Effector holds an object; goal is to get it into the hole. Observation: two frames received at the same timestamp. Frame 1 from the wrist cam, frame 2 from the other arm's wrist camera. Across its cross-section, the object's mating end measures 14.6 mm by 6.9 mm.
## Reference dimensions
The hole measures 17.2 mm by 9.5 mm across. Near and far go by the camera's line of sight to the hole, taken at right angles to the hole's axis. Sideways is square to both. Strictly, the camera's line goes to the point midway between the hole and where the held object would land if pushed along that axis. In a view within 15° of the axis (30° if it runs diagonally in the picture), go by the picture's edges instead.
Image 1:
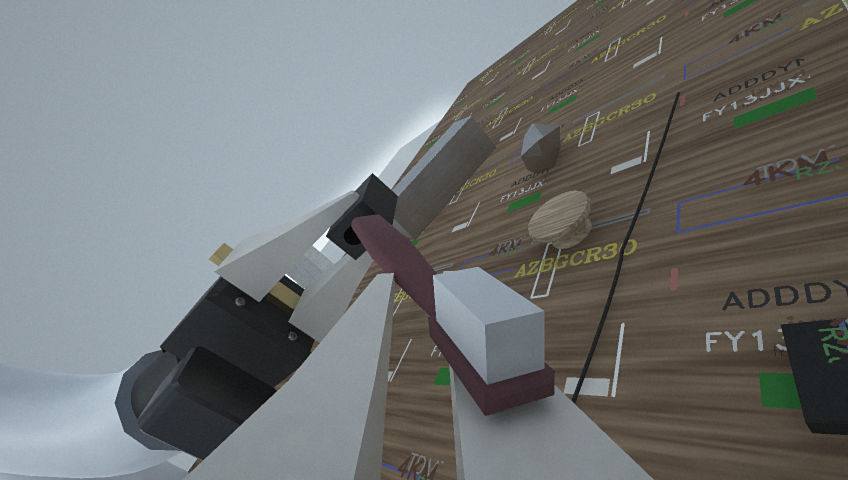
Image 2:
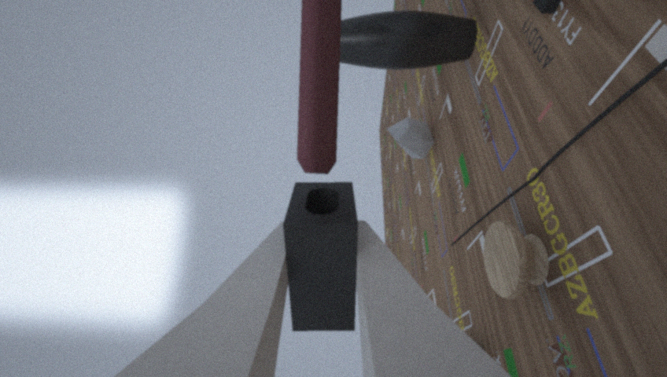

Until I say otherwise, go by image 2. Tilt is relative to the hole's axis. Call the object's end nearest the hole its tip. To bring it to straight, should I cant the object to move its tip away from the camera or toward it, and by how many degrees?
Tip away from the camera, 24°
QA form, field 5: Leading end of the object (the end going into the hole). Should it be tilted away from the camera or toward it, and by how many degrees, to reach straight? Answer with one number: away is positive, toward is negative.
24°
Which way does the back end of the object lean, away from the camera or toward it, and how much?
Away from the camera, 24 degrees.
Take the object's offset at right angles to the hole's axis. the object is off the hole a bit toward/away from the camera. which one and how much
away, 9.1 mm
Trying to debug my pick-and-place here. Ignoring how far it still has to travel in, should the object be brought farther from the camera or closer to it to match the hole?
Closer
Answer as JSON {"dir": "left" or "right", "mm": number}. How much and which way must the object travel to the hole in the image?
{"dir": "right", "mm": 1.5}
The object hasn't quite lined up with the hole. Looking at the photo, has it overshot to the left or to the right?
It has overshot to the left.
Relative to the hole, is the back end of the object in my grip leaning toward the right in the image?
Yes
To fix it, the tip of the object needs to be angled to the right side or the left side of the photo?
It needs to be angled to the right side.
